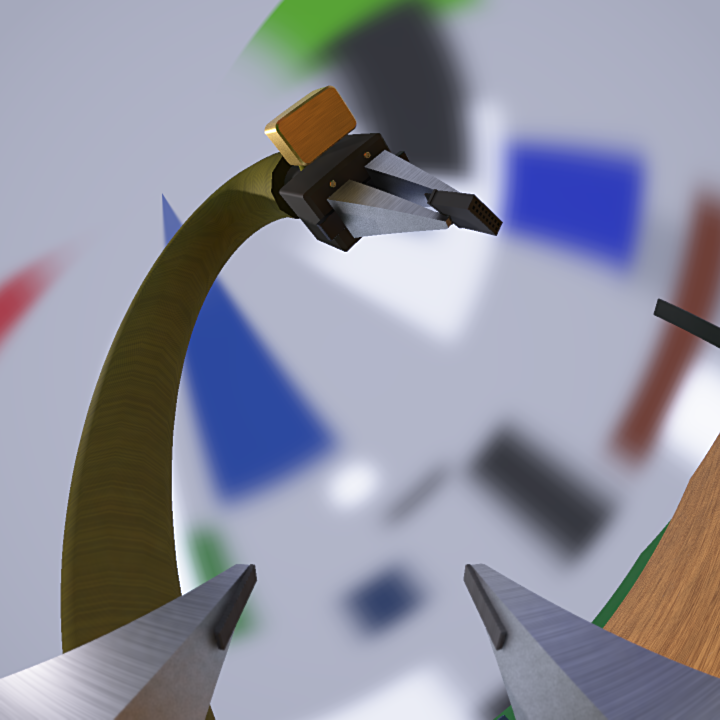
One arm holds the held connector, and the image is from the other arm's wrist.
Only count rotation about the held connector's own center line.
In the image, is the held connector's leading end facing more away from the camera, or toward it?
Toward

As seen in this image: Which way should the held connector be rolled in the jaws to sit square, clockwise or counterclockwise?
Clockwise

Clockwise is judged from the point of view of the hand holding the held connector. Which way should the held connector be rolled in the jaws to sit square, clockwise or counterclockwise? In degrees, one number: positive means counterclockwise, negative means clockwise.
23
